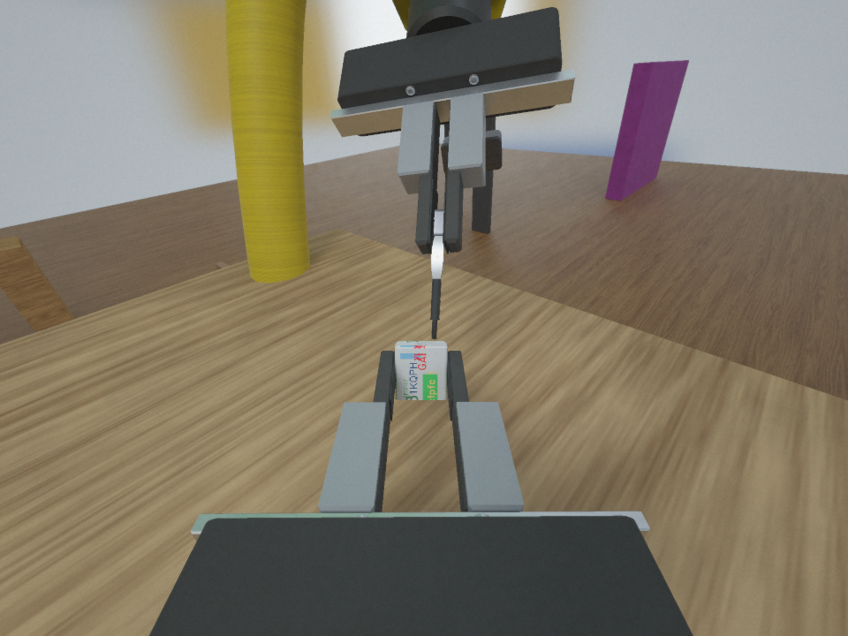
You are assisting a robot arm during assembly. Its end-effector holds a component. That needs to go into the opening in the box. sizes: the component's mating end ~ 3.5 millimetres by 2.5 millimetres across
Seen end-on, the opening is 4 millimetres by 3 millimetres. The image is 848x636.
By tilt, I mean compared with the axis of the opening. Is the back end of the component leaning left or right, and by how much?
Right, 2.8°

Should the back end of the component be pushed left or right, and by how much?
Left, 2.8°

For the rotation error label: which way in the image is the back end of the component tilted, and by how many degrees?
Right, 2.8°

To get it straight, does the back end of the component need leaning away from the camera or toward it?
Toward the camera

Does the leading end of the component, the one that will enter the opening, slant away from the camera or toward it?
toward

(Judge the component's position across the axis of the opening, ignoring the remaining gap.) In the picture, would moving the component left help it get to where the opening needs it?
Yes
